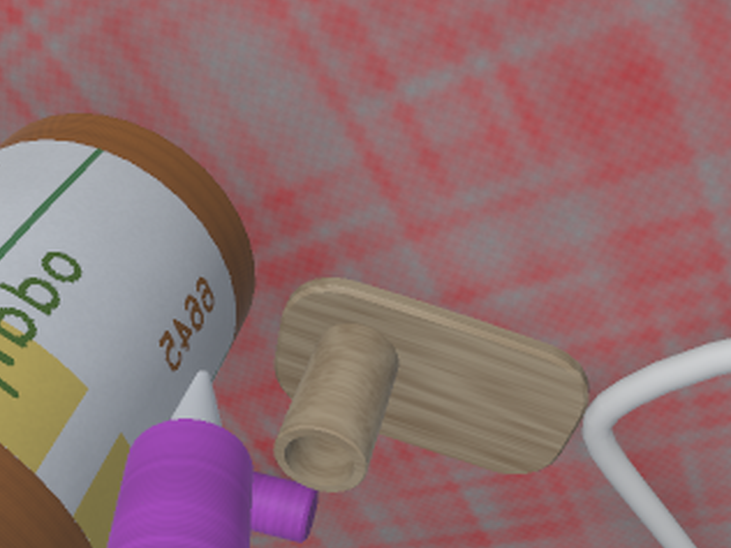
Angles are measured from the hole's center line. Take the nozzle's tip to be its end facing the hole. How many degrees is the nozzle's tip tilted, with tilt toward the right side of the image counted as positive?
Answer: -13°
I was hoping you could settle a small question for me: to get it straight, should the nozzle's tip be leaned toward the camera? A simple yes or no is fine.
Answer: Yes
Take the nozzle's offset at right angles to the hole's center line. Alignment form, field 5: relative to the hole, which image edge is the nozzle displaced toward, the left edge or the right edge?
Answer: Left edge
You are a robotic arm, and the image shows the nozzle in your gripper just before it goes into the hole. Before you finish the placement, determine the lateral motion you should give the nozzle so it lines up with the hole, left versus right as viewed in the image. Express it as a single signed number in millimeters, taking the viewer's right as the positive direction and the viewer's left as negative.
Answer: +20.6 mm
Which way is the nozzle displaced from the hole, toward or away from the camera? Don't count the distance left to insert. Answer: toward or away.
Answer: toward
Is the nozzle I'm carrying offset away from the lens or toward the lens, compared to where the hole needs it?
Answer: It's offset toward the lens.
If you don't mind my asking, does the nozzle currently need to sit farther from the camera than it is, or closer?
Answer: farther
